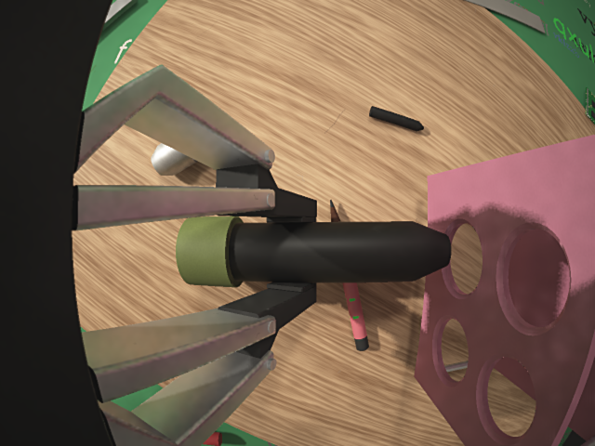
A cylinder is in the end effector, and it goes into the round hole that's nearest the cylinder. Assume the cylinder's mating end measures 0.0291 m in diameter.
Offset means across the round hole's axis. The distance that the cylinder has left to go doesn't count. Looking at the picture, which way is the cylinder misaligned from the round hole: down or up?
Up

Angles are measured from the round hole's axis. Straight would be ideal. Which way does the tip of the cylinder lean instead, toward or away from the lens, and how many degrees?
Toward the lens, 8°

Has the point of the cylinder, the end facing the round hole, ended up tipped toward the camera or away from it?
Toward the camera

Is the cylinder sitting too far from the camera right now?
Yes
